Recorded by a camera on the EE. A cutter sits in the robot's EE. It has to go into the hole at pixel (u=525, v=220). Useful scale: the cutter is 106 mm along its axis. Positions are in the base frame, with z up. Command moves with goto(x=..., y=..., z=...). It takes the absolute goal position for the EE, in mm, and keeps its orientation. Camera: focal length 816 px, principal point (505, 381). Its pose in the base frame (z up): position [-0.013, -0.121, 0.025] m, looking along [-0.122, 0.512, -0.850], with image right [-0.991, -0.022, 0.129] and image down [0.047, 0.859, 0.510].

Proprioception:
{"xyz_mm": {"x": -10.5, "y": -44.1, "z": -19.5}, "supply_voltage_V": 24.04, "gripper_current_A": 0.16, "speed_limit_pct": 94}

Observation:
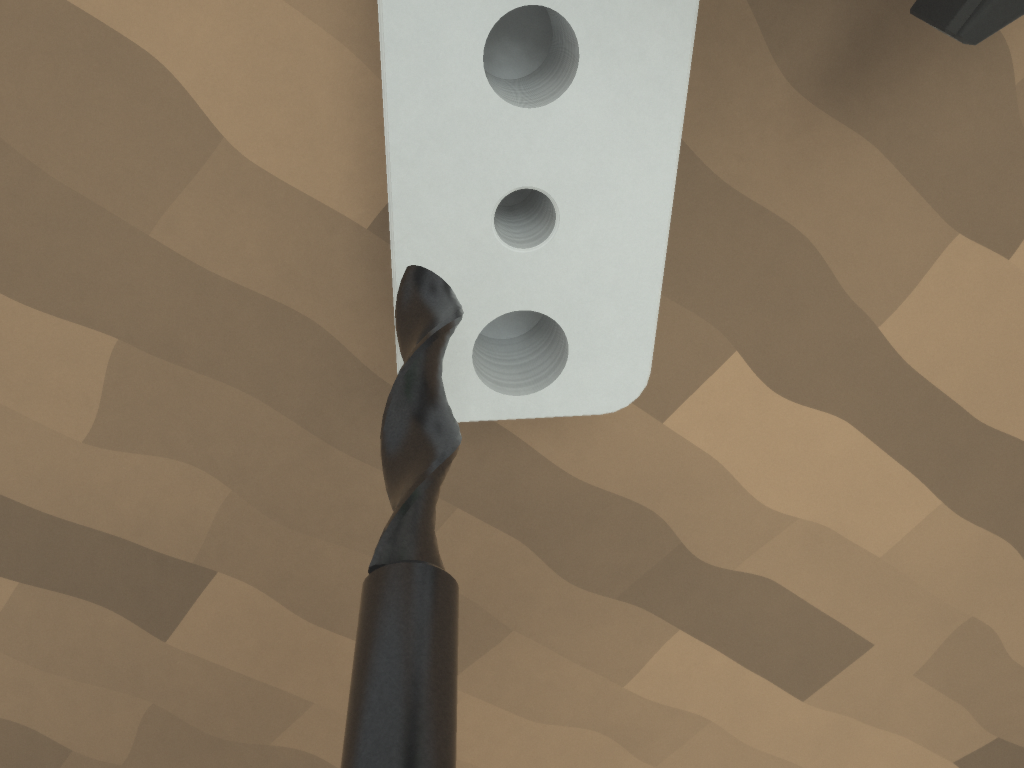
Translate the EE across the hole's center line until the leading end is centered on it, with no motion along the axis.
goto(x=-29.7, y=-47.7, z=-19.5)
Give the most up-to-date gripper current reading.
0.16 A
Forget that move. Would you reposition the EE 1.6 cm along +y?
goto(x=-10.5, y=-28.1, z=-19.5)
